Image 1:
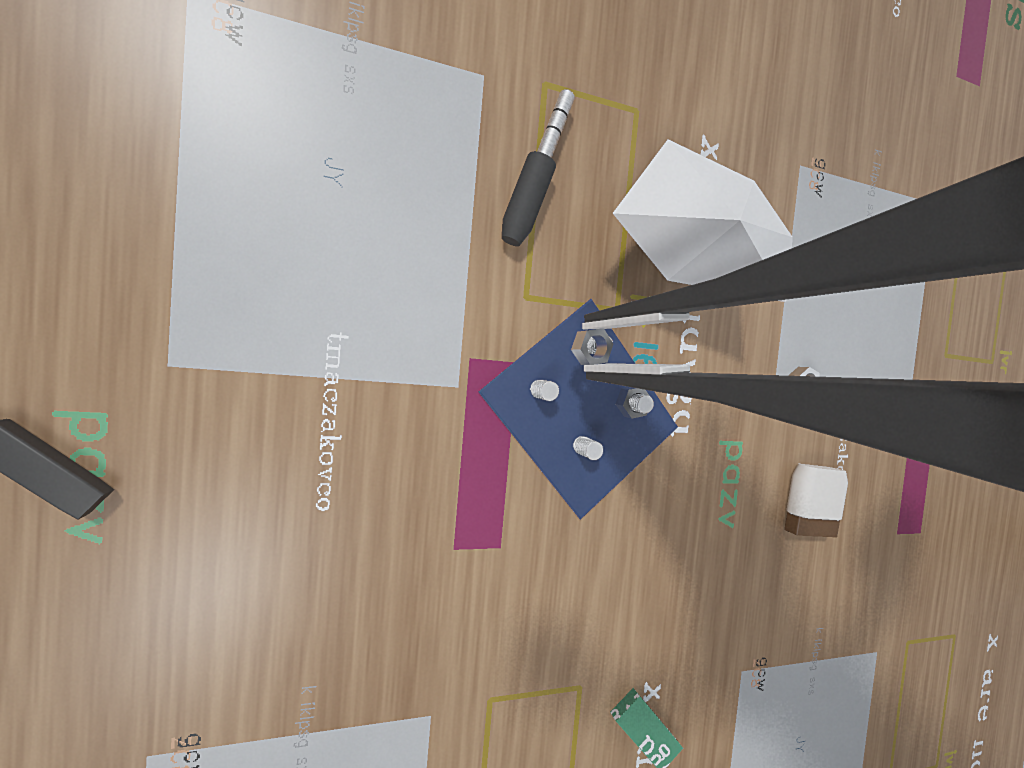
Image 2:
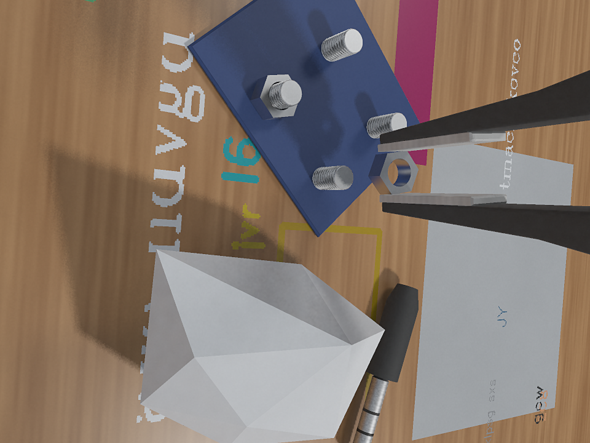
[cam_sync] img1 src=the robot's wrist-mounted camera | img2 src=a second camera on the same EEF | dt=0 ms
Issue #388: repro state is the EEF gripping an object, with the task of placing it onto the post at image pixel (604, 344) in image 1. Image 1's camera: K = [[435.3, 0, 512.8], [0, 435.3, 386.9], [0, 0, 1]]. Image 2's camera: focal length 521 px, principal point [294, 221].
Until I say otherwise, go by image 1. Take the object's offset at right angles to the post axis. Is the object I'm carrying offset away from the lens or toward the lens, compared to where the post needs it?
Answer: It's offset toward the lens.

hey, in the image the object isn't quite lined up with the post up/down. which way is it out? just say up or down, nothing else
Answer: down

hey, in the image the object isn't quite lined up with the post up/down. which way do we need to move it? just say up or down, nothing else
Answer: up

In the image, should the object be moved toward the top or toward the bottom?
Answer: Top

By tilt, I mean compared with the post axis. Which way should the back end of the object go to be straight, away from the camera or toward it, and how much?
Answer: Toward the camera, 7 degrees.
